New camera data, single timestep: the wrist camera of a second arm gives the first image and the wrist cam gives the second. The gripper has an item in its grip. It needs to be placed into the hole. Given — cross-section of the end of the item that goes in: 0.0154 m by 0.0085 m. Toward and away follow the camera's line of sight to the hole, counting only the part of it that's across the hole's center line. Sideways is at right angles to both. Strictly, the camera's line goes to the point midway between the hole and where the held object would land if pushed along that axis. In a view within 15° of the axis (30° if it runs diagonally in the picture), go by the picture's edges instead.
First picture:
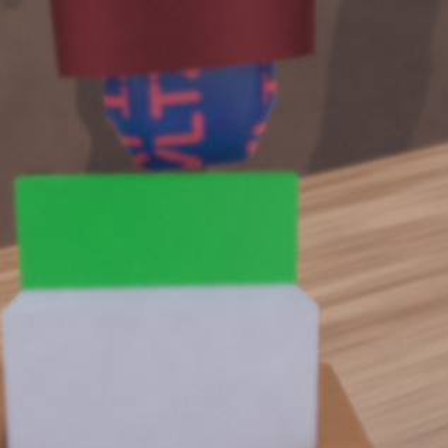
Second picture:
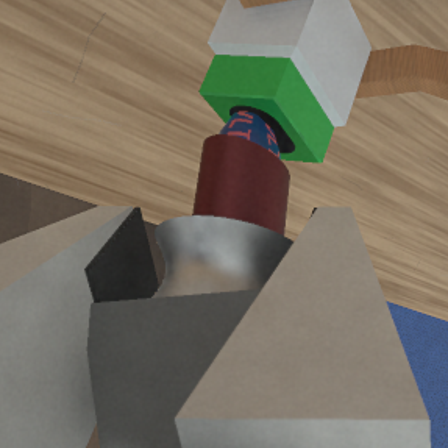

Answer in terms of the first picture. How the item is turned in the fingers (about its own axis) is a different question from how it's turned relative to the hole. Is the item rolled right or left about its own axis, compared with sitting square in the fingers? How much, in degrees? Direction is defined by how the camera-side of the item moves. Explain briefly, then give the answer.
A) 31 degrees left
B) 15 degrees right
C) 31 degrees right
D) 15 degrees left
Across its tip, its midline runs from [138, 166] to [249, 155]
Square in the fingers, that would run from [139, 164] to [250, 157]
So it's rolled about 15° right
Final answer: B
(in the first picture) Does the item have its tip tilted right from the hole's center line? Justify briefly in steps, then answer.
Tip at [194, 161]
10 mm back along its center line: [187, 45]
If it were straight, that would be at [193, 46]
The difference has a component of 6.9 px left
At about 11.29 px/mm, that's 6.9 / 11.29 = 0.6 mm
Its back end leans asin(0.6 / 10) = 3° that way, so its tip points right
Final answer: Yes
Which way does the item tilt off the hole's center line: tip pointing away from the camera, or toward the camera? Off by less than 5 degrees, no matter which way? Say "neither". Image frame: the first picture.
Away
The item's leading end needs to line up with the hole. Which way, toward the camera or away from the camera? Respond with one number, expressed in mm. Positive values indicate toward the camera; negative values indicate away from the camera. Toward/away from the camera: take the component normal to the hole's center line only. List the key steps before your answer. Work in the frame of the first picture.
The first picture: tip at [194, 161], hole at [153, 176]
The second picture: tip at [253, 125], hole at [263, 130]
Let g be the gap along the axis, d the offset away from the first picture's camera, and s the offset to the right in the first picture
s ≈ 3.8 mm
In the first picture it looks 1.3 mm out along the axis: 1.0 g - 0.02 d = 1.3
In the second picture it looks -2.1 mm across the axis (right is positive): -0.85 d - 0.53 s = -2.1
Solving: g = 1.3 mm, d = 0.1 mm
Final answer: +0.1
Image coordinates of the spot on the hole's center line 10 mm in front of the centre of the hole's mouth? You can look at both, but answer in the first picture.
[150, 62]
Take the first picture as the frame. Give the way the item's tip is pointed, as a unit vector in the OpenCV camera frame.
[0.08, 0.91, 0.41]
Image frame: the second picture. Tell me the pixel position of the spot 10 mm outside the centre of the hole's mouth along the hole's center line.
[246, 173]
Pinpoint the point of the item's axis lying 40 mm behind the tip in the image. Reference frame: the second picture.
[228, 321]
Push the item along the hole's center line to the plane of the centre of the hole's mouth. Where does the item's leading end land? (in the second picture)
[255, 120]
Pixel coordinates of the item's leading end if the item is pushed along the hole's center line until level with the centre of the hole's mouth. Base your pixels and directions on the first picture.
[194, 175]
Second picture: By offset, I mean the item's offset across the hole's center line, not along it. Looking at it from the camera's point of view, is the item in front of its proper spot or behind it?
front
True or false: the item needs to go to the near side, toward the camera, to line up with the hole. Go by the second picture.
False
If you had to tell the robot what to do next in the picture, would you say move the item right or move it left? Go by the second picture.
I'd say move it right.
